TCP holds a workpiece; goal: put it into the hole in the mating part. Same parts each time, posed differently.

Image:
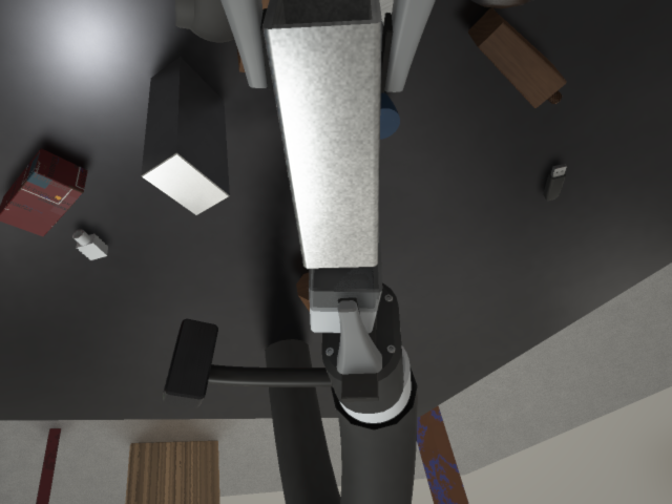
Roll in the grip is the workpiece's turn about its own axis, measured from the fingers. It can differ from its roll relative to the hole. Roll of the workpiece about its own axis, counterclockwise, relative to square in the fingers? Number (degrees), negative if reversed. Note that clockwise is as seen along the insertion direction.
0
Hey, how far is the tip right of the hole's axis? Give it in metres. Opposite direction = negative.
-0.003
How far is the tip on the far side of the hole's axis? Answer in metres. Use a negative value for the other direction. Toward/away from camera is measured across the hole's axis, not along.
-0.008
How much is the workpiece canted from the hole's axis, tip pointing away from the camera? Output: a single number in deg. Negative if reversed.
-9
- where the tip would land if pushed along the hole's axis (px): [338, 273]
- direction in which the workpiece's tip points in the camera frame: [0.06, 0.66, 0.75]

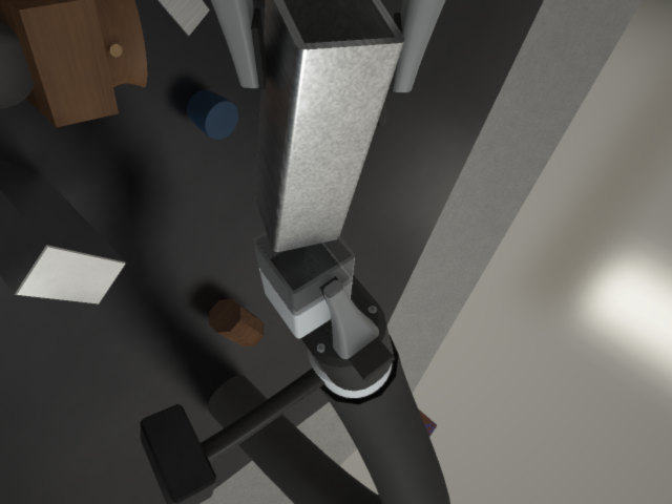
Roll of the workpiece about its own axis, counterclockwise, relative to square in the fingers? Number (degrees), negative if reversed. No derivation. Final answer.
+21
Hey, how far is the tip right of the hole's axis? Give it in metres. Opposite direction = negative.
-0.002
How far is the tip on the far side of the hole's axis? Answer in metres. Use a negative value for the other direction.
+0.008
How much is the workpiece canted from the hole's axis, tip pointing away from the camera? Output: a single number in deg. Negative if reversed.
+1
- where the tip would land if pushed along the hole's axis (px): [298, 233]
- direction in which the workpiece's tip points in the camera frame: [-0.18, 0.52, 0.84]

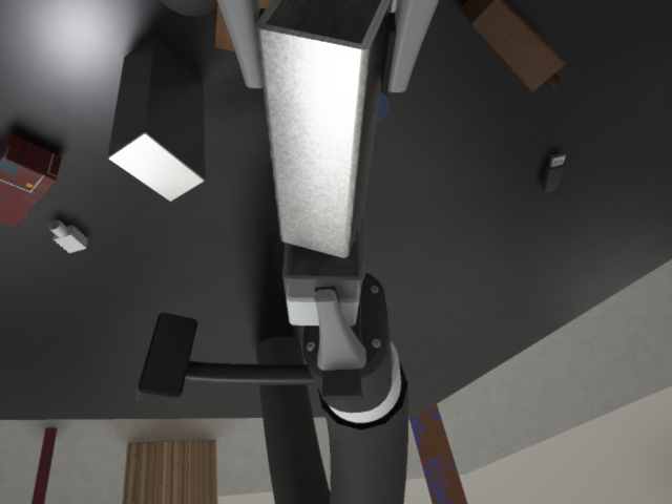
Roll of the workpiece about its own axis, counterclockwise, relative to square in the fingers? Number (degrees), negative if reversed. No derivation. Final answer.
-16
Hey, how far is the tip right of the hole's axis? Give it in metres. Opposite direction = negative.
0.000
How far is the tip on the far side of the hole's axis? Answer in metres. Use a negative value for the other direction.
+0.006
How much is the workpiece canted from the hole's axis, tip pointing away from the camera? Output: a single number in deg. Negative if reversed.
-2
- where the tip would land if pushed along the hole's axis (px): [323, 233]
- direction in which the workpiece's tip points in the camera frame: [-0.03, 0.55, 0.84]

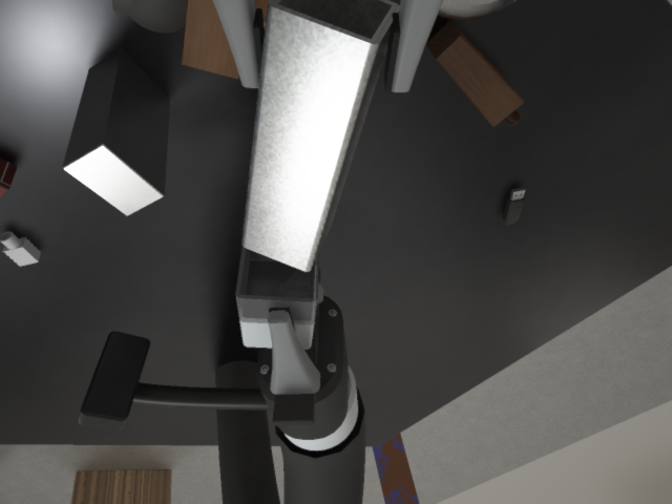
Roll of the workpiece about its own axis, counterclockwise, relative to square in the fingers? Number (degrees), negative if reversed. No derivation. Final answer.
-17
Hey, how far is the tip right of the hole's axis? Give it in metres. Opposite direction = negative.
+0.003
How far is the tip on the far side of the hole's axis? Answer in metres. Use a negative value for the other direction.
+0.006
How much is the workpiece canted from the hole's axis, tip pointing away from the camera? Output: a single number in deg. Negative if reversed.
-5
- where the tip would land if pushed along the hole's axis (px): [287, 254]
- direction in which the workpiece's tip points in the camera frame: [-0.22, 0.63, 0.75]

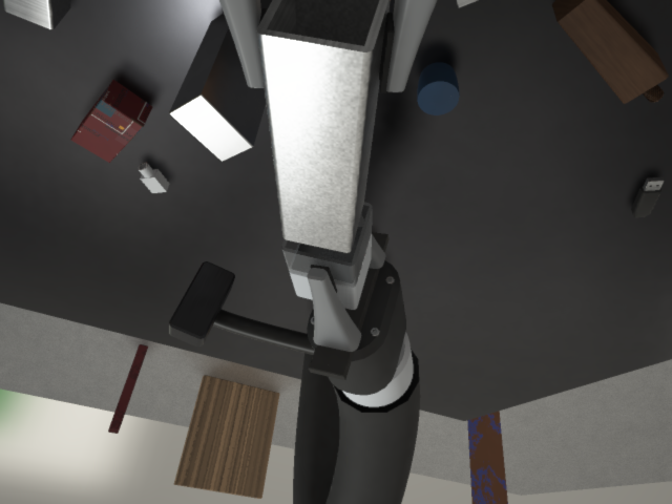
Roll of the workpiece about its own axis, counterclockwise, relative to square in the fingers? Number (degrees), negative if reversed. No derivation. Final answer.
-13
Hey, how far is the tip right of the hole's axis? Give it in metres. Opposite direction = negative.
-0.001
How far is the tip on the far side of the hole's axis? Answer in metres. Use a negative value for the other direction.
-0.002
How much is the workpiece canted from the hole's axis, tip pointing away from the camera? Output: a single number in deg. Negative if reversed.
-2
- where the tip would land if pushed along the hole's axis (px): [326, 230]
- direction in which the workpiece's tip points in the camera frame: [-0.03, 0.52, 0.85]

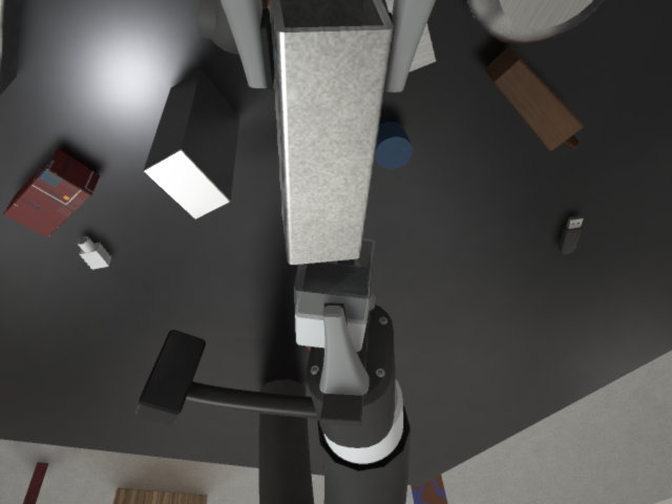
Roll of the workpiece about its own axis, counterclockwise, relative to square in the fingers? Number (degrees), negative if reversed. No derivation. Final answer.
+9
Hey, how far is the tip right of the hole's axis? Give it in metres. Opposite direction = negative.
-0.008
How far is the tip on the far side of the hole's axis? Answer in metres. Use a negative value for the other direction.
0.000
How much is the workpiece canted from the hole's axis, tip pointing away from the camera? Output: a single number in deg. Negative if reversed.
0
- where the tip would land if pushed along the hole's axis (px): [319, 262]
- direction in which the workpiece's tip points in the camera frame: [-0.05, 0.62, 0.78]
